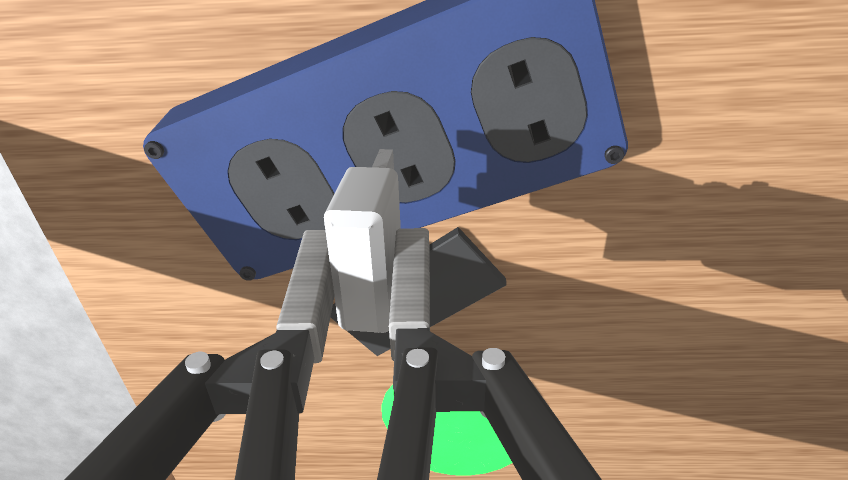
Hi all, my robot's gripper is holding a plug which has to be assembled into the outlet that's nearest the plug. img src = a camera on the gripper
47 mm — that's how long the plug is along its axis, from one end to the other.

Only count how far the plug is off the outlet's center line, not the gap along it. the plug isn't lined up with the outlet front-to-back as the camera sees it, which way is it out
forward, toward the camera
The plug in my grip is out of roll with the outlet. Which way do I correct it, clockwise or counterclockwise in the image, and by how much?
Counterclockwise, by 21°.
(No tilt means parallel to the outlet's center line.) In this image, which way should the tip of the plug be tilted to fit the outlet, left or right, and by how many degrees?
Left, 6 degrees
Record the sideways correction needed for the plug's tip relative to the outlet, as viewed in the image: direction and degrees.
Left, 6°
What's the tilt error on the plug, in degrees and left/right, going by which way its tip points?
6° right
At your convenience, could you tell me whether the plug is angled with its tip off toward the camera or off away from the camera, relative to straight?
Away
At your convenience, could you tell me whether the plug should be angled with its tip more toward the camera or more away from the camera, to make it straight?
Toward
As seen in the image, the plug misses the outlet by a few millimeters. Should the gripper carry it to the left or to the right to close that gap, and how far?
To the right, 1.6 mm
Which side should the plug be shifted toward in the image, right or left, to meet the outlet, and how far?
Right, 1.6 mm
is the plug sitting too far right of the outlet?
no
